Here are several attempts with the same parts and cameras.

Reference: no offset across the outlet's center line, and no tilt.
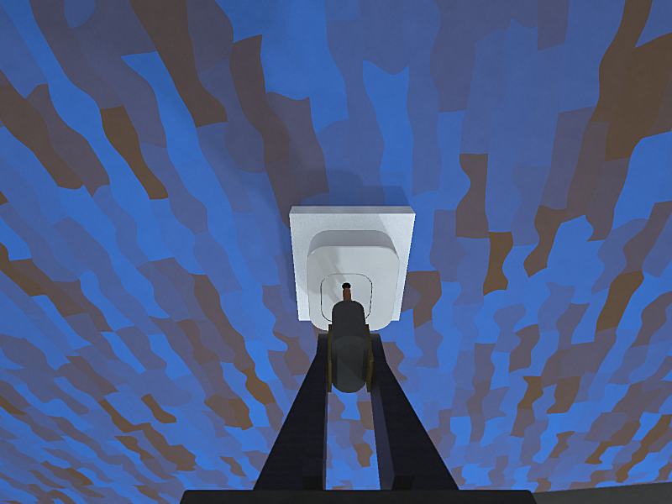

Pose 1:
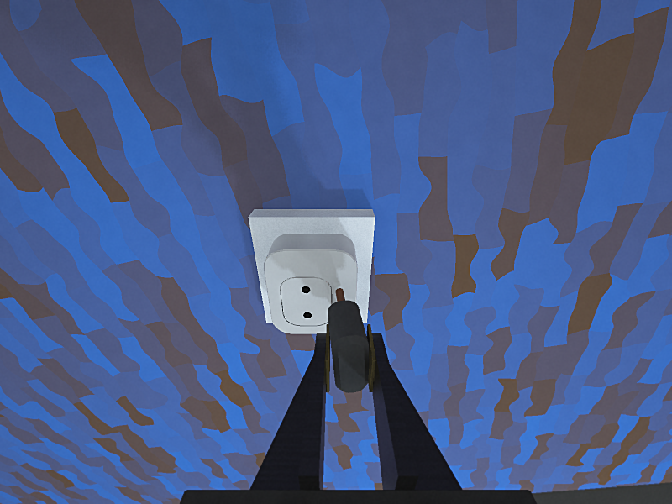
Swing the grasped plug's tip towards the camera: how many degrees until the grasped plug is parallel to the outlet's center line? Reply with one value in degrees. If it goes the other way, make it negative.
1
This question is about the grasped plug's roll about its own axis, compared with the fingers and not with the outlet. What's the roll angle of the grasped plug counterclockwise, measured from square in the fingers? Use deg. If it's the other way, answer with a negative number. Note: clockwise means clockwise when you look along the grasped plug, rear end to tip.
4
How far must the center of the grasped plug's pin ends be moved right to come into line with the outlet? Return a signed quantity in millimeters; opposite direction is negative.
-19.3
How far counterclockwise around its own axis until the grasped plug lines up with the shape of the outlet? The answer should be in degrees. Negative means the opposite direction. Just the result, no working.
-4
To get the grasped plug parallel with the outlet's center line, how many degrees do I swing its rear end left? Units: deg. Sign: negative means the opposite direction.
6
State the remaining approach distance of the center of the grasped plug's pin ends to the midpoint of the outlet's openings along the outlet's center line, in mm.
2.3 mm

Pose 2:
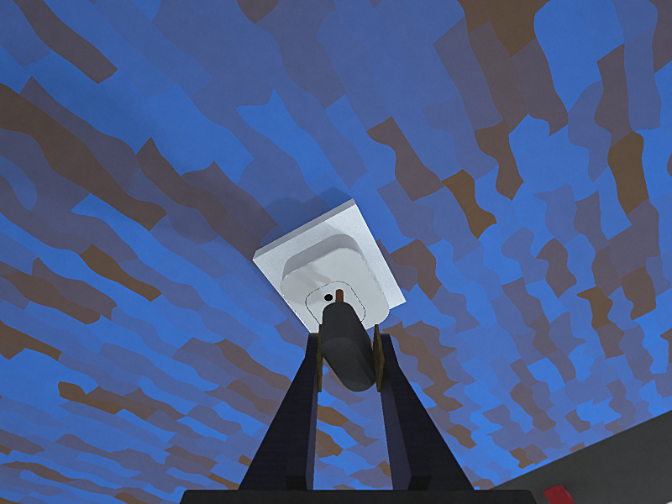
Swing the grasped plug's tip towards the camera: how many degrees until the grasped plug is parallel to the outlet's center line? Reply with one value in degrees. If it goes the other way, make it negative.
-2
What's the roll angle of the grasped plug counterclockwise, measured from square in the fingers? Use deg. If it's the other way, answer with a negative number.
25
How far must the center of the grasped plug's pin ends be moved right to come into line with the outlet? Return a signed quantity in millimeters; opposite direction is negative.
-6.3
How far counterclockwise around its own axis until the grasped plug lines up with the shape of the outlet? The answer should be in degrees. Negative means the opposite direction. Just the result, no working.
3
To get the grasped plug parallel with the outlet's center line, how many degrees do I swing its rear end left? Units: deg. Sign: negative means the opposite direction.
-5
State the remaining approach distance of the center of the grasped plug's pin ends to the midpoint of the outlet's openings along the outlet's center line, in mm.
5.8 mm

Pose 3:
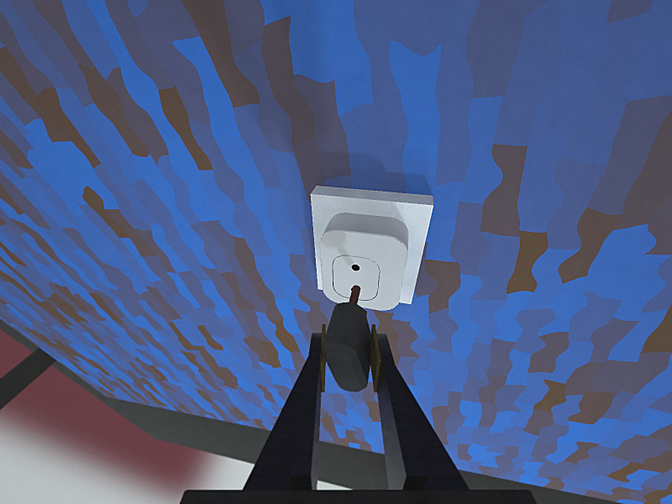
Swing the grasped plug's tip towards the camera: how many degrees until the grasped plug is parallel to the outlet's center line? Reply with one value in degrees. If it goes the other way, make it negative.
0
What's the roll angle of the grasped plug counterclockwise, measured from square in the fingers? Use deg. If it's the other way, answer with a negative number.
15
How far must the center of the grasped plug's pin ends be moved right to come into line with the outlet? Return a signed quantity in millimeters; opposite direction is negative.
-5.7
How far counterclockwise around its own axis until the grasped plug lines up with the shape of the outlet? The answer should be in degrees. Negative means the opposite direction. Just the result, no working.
-14
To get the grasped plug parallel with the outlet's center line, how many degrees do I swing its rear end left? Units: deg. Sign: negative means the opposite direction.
0
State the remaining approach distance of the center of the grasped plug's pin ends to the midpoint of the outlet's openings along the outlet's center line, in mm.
18.9 mm

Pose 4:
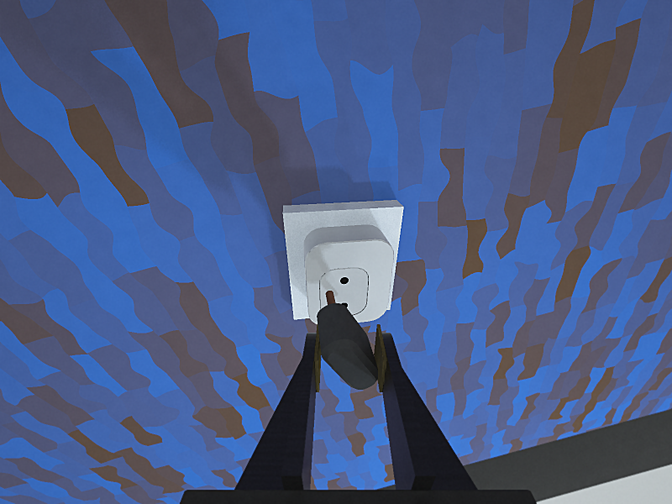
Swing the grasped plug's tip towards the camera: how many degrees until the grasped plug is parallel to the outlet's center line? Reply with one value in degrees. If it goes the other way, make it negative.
0
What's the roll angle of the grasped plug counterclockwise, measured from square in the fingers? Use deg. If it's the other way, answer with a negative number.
29
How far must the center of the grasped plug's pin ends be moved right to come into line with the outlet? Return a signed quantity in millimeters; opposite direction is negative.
5.1
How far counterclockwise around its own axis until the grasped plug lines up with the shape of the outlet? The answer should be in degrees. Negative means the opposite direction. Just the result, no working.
-29
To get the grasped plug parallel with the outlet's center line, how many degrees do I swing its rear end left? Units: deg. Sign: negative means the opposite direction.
0
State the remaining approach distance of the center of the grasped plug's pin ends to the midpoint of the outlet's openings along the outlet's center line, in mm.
8.5 mm

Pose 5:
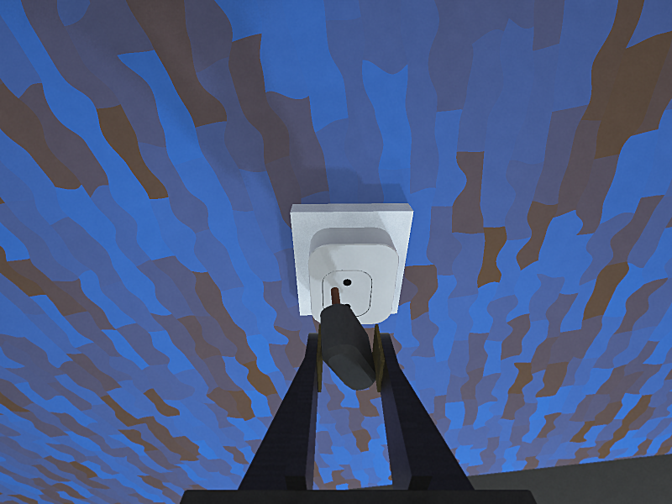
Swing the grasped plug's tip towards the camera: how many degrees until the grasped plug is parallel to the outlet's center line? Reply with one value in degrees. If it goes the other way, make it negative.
-4
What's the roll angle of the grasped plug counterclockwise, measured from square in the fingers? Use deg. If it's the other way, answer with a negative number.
25
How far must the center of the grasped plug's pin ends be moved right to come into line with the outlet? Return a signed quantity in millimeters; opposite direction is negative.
3.2
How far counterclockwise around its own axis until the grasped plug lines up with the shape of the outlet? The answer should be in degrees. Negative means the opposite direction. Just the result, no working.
-25
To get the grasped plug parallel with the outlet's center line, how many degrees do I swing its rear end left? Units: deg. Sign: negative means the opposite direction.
3
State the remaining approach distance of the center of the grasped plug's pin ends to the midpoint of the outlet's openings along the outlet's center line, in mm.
8.9 mm

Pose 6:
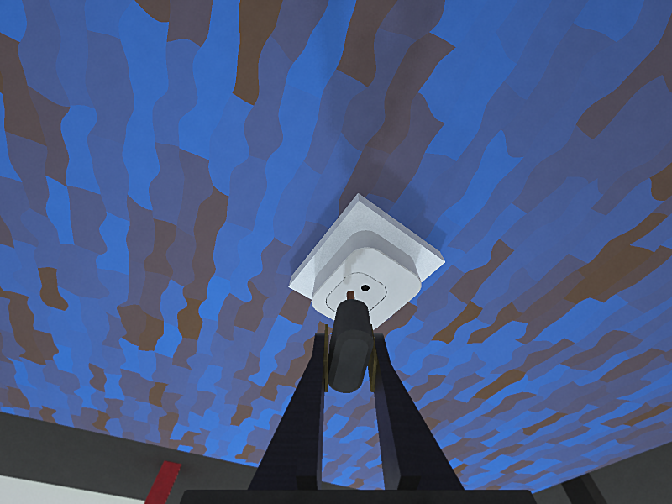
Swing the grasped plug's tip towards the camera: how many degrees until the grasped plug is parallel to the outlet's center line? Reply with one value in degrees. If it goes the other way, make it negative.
9
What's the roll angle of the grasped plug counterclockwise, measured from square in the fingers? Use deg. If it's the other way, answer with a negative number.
-10
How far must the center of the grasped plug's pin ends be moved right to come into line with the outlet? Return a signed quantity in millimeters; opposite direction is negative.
5.1
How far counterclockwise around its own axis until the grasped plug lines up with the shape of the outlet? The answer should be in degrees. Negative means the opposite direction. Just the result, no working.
-26
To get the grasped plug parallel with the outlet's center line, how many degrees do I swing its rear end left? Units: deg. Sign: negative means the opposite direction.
2
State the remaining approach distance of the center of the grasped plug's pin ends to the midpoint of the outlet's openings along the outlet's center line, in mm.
12.9 mm

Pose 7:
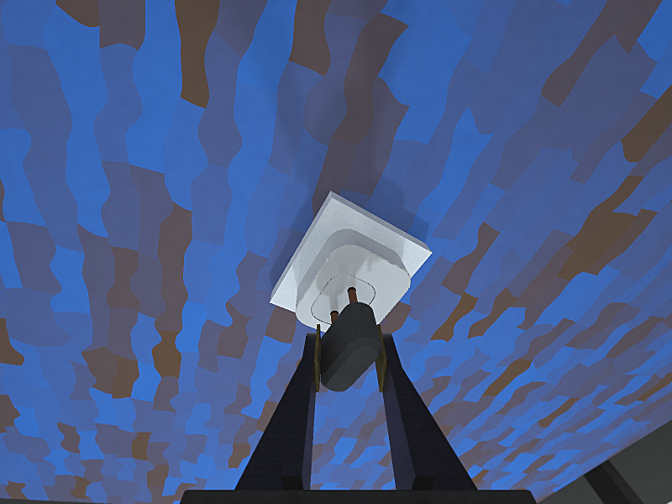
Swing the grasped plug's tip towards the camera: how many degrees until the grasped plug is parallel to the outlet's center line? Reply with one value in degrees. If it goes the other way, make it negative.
0
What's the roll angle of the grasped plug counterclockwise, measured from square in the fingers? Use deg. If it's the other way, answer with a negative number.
-31
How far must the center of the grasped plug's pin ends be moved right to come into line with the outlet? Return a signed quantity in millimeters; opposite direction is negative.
0.1
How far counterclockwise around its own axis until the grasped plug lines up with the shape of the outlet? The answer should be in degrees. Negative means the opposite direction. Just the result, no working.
0
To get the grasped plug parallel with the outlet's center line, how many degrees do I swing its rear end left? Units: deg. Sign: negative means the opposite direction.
0
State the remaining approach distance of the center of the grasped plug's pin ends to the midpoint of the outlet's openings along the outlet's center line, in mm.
0.6 mm
